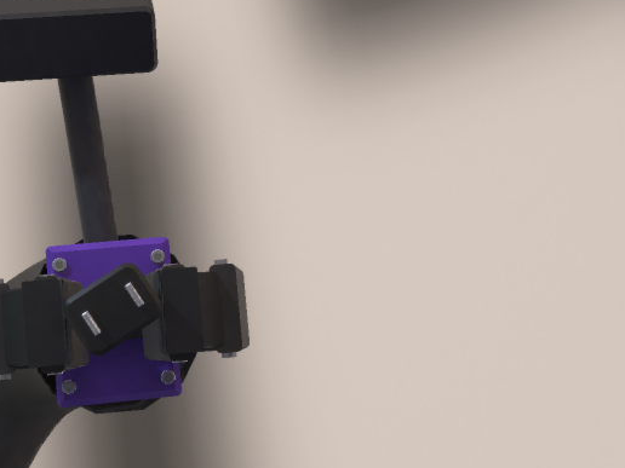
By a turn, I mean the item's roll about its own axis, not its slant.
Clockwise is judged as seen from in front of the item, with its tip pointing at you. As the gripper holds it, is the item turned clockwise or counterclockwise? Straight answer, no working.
Counterclockwise
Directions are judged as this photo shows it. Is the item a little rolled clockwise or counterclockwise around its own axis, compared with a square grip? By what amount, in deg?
29° counterclockwise
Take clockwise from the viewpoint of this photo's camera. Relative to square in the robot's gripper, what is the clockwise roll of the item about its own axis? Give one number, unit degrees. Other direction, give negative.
-29
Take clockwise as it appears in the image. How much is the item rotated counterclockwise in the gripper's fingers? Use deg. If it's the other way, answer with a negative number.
29
